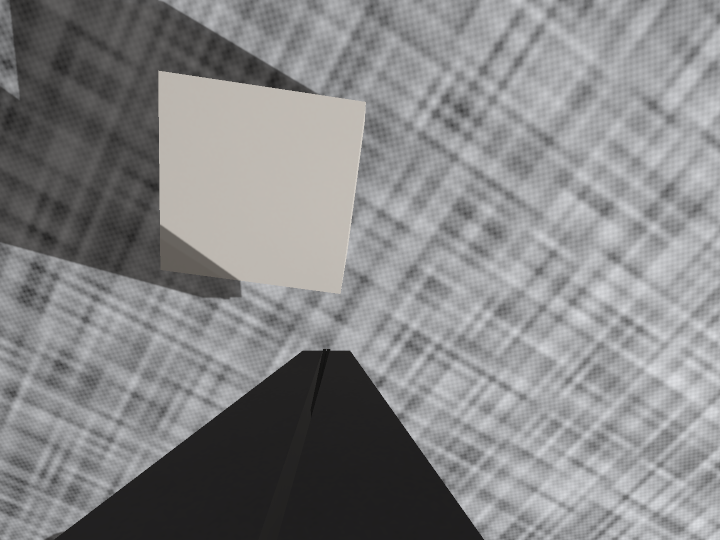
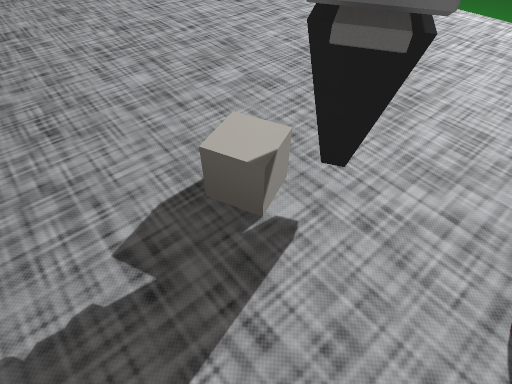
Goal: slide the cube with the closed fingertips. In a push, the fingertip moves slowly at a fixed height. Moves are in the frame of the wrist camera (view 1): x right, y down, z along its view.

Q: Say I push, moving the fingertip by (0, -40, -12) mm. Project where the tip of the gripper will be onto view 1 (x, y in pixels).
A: (322, 217)

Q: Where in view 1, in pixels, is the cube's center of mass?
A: (277, 184)

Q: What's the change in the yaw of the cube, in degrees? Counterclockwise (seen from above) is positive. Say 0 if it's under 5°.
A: 21

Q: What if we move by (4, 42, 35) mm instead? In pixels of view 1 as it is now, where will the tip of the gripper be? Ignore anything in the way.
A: (345, 459)
